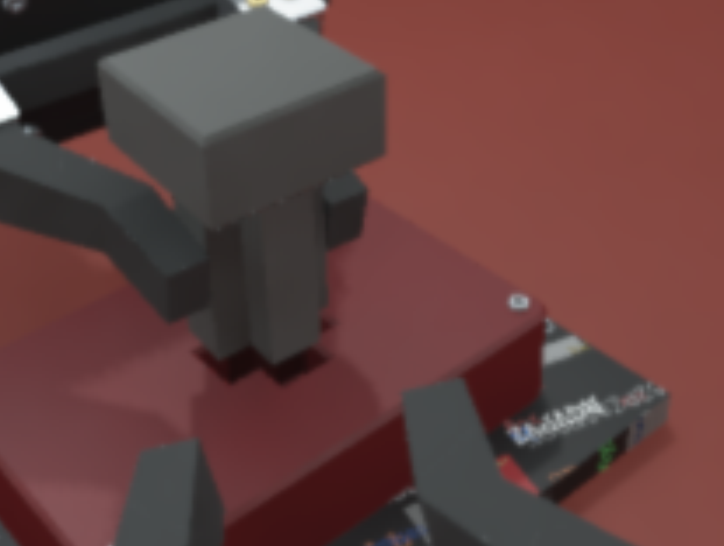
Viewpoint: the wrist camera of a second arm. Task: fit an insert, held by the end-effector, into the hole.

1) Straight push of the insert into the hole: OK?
No. Turn the insert 4 degrees counterclockwise, as seen from its top. Shift the insert 0.9 mm right and 6.1 mm to the far side. Then slide it straight in.
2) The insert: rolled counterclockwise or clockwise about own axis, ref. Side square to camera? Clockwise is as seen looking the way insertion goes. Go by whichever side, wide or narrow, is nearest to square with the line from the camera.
Counterclockwise
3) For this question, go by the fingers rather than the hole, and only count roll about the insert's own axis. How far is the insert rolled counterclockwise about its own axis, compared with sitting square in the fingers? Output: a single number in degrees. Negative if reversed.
1
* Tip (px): [259, 322]
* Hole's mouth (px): [265, 337]
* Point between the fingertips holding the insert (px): [270, 255]
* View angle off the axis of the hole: 49 degrees
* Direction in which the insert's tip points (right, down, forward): [0.06, 0.85, 0.53]
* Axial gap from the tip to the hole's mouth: 8.9 mm
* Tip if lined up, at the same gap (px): [262, 302]
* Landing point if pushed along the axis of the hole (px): [262, 357]
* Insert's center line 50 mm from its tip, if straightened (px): [240, 98]
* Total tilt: 0 degrees
